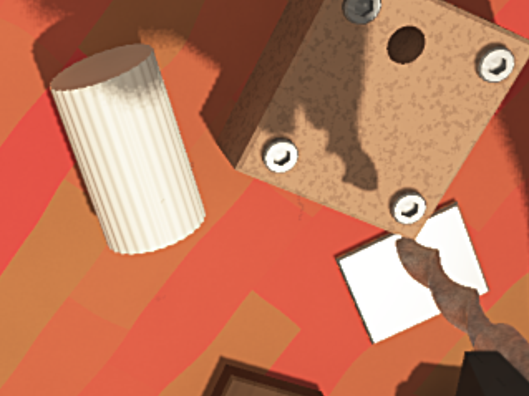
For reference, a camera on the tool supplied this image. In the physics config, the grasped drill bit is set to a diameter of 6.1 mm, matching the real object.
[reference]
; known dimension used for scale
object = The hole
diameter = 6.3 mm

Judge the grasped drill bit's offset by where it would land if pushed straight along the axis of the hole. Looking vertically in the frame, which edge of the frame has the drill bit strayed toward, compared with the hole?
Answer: The bottom edge
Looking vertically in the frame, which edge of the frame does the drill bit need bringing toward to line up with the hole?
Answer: The top edge
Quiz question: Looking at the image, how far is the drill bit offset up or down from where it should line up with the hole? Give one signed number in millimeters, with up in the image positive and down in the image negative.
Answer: -29 mm
